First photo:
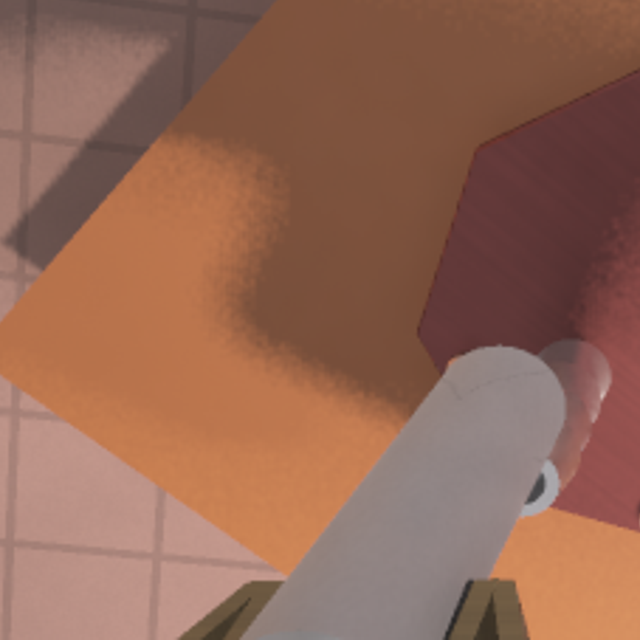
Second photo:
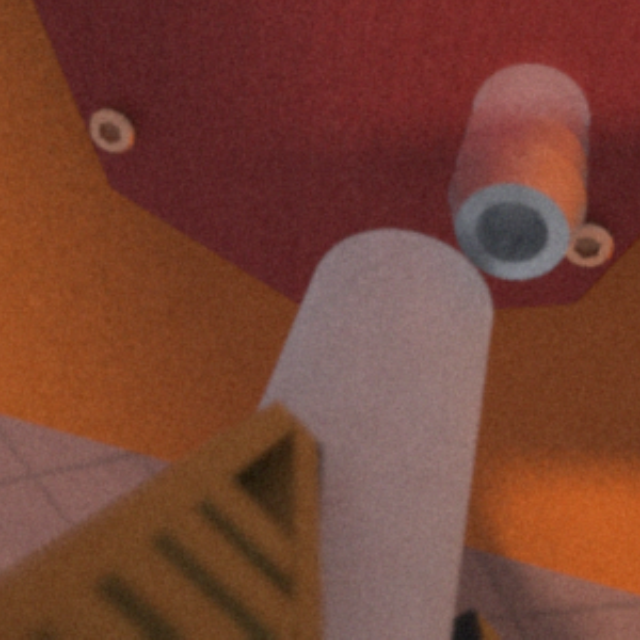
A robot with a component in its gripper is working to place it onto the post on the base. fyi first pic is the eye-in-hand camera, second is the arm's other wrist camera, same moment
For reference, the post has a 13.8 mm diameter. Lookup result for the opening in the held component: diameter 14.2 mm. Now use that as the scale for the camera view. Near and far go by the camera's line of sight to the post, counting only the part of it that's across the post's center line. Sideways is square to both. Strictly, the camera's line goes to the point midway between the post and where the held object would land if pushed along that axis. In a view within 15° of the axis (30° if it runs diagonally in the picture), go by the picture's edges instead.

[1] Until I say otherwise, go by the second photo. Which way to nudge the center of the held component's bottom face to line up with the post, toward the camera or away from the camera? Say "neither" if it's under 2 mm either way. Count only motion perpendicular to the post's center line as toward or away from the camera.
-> Toward

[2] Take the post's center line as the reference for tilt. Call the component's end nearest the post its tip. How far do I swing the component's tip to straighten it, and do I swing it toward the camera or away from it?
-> 2°, away from the camera

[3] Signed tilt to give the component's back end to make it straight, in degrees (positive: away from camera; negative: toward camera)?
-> -2°

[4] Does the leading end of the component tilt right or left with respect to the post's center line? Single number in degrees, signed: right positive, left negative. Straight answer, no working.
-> -1

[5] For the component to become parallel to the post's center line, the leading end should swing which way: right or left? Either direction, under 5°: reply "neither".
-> neither
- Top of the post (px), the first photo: [521, 483]
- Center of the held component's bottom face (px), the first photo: [502, 404]
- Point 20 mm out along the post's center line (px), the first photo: [464, 608]
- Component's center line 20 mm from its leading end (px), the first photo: [432, 517]
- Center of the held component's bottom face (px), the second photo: [401, 303]
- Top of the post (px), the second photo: [511, 232]
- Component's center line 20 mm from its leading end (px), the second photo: [358, 461]
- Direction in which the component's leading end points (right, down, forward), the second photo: [0.19, -0.48, 0.86]
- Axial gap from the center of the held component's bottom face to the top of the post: 1.5 mm
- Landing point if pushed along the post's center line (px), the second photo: [404, 294]
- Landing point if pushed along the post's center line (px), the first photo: [505, 397]
